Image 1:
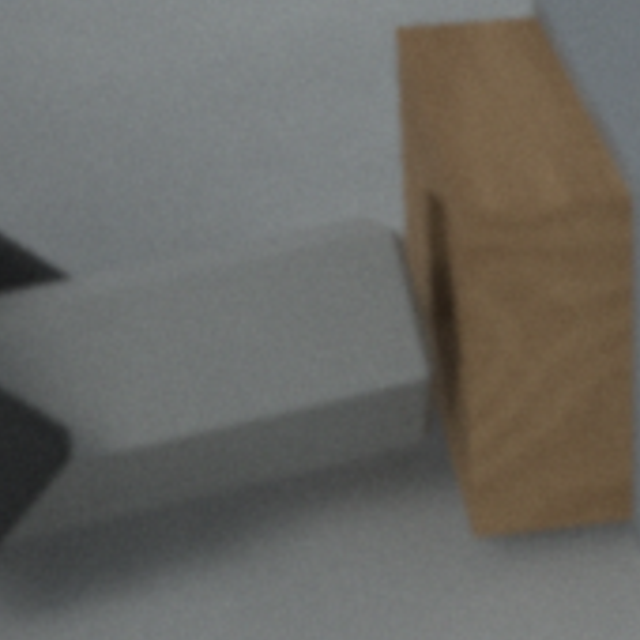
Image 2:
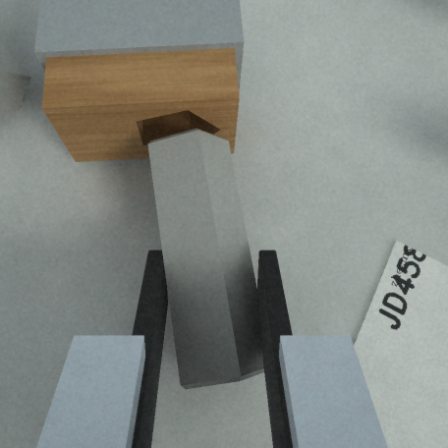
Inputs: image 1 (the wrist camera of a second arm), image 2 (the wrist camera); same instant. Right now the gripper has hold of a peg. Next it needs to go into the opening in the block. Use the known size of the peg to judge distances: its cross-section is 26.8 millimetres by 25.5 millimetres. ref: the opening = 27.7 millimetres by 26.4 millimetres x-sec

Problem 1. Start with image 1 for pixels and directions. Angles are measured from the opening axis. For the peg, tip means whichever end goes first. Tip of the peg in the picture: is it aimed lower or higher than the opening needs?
higher

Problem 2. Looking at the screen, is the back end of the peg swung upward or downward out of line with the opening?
downward

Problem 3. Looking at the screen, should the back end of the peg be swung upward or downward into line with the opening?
upward

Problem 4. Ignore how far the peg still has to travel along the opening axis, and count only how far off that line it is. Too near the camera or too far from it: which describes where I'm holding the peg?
Too near the camera.

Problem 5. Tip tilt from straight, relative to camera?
3° away from the camera.

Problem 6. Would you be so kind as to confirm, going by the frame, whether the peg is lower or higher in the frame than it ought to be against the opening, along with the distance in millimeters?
Lower, 1.9 mm
